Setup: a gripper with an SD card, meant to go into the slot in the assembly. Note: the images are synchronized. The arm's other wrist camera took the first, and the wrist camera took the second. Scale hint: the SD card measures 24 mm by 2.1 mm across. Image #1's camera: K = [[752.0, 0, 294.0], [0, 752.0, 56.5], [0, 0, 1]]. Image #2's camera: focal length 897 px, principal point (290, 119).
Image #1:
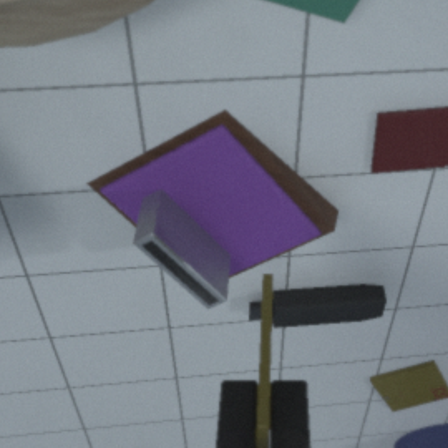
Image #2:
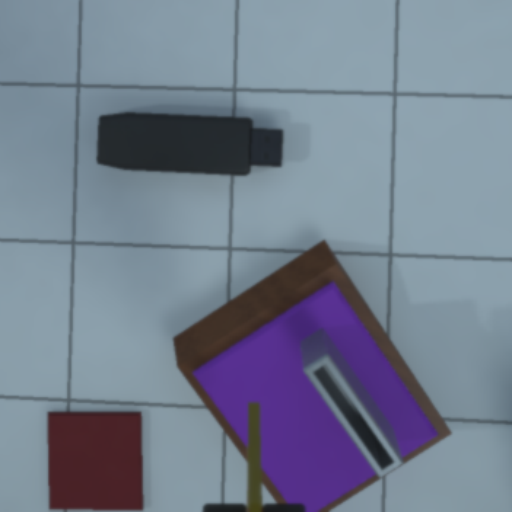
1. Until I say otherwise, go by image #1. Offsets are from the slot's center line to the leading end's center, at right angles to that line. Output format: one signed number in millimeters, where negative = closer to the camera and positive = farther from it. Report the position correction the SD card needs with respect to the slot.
5
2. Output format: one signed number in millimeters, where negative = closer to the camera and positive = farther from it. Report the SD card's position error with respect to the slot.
-5
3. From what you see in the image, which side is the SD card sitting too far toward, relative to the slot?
The right
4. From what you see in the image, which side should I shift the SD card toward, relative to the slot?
The left
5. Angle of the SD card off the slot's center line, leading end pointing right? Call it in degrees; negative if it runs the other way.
0
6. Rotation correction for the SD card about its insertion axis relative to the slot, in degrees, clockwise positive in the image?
-35
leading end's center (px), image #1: (267, 310)
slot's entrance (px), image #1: (181, 274)
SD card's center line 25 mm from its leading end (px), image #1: (263, 425)
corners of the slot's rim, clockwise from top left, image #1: (140, 245), (151, 240), (219, 301), (209, 305)
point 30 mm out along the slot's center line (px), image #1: (164, 398)
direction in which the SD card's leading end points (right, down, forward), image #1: [0.00, -0.57, 0.82]
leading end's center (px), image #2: (253, 463)
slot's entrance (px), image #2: (354, 417)
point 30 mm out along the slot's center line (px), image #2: (373, 505)
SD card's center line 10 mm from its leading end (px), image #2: (253, 494)
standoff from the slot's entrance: 0.012 m
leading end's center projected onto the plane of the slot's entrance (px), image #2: (253, 432)
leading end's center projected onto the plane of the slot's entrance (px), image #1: (268, 266)
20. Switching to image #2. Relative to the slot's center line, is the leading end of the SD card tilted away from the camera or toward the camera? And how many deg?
0°
